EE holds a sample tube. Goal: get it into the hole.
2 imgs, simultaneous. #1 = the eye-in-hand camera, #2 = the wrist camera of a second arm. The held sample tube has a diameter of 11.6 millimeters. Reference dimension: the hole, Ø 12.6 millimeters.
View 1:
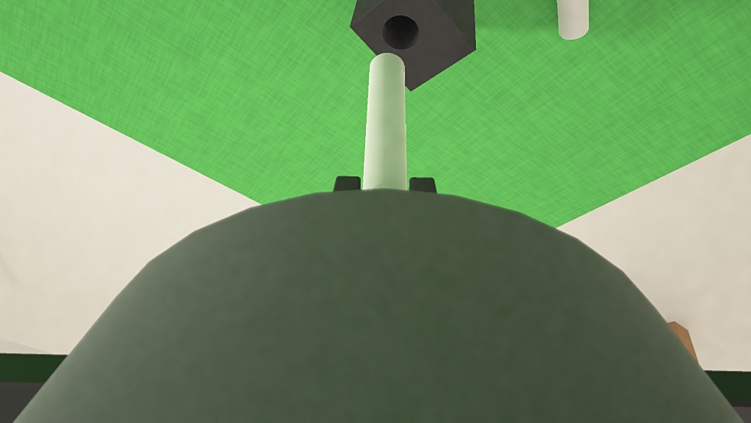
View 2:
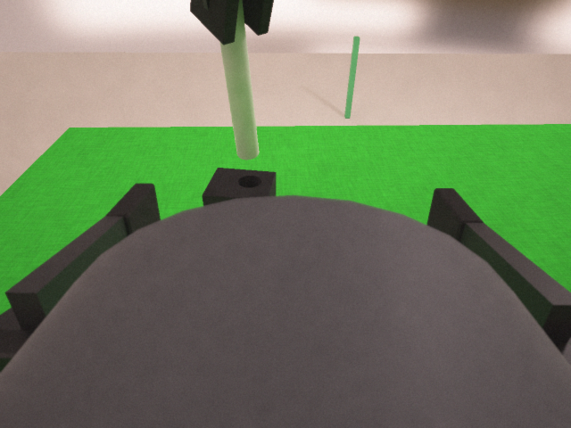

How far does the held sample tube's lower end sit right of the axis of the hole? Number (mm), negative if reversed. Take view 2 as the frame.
0
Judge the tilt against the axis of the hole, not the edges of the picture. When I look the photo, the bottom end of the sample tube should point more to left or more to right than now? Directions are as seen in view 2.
left
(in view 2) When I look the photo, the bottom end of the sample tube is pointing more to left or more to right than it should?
right
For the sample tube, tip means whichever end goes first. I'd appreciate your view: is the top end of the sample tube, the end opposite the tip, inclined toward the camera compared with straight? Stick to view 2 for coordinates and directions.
Yes
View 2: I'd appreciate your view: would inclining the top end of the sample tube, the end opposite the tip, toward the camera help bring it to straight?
No
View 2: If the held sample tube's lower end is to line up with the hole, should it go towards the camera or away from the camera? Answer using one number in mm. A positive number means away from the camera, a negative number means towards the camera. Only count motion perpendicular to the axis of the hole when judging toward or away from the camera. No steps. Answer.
-6
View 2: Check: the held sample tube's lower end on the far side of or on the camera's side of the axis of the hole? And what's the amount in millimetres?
6 mm to the far side
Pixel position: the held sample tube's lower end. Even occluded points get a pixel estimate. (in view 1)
(387, 66)
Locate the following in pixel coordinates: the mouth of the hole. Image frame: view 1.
(400, 33)
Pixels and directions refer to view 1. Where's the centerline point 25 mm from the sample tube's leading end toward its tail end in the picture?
(386, 116)
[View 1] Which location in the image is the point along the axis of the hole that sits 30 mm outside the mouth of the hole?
(392, 86)
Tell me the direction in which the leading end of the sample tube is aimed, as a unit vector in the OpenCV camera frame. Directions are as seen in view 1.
[0.03, -0.79, 0.61]
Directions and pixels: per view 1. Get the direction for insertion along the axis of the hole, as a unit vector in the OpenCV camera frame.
[0.11, -0.78, 0.62]
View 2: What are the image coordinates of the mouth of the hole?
(249, 181)
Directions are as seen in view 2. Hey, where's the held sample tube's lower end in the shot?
(248, 154)
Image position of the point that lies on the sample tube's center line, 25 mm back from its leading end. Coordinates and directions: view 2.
(242, 109)
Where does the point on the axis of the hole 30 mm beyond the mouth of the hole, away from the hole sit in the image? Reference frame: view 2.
(247, 128)
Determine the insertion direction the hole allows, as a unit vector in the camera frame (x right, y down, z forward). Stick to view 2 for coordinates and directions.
[-0.02, 0.81, 0.59]
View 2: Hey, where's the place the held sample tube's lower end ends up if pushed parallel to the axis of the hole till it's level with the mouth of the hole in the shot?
(249, 175)
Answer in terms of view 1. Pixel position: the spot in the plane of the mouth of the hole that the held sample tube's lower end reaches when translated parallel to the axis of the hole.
(390, 45)
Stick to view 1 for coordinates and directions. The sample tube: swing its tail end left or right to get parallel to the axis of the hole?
Left
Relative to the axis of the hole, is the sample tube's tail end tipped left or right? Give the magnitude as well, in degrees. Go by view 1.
5° right
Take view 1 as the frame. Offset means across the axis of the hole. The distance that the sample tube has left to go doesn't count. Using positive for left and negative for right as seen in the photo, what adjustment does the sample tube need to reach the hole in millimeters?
-3 mm
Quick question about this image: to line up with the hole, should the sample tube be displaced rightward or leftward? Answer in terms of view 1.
It should be displaced rightward.
